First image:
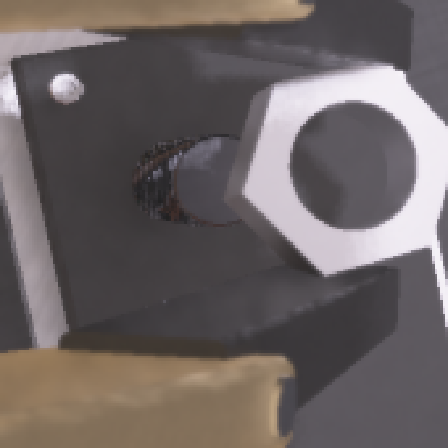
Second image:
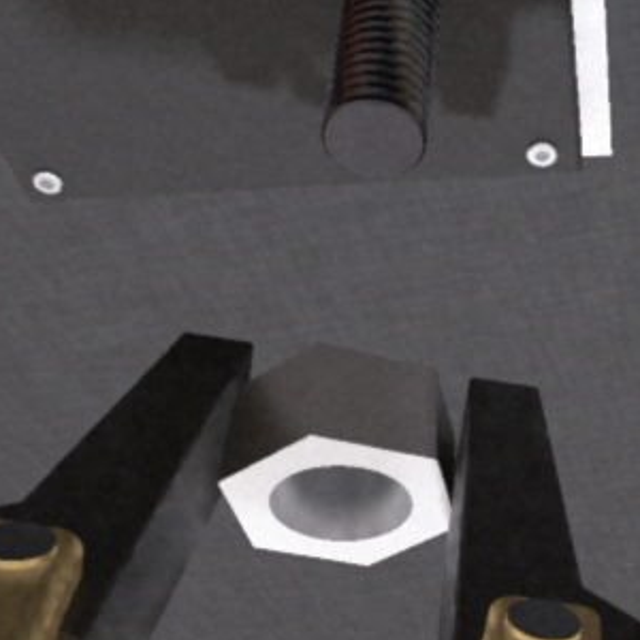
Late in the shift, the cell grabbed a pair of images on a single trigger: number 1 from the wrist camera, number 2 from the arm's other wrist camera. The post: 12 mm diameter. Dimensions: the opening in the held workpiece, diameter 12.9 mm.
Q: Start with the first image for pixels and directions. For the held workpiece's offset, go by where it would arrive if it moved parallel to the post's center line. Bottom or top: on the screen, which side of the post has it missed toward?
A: top

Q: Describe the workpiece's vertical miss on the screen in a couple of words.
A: Too far up

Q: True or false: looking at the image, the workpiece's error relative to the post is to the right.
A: True

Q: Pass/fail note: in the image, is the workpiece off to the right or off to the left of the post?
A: Off to the right

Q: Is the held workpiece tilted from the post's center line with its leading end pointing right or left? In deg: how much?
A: 2° right

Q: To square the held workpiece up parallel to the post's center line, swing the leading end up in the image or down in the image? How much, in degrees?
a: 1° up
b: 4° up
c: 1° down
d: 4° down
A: b

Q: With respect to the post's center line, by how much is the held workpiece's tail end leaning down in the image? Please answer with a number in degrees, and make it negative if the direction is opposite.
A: -4
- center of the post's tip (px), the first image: (221, 180)
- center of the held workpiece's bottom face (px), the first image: (328, 173)
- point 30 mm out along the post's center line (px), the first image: (286, 179)
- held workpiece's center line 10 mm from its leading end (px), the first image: (354, 165)
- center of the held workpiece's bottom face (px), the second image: (345, 413)
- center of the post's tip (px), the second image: (373, 142)
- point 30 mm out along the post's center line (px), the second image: (343, 361)
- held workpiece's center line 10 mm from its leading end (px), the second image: (341, 503)
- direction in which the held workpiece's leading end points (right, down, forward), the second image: [-0.03, -0.77, 0.63]
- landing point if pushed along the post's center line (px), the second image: (378, 164)
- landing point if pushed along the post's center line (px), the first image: (249, 175)

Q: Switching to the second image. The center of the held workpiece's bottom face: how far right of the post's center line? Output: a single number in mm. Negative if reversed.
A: +0.9

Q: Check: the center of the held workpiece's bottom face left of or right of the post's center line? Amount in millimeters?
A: 0.9 mm right

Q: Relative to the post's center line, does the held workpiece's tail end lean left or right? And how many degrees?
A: 4° right

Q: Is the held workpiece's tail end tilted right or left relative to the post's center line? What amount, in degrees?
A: 4° right
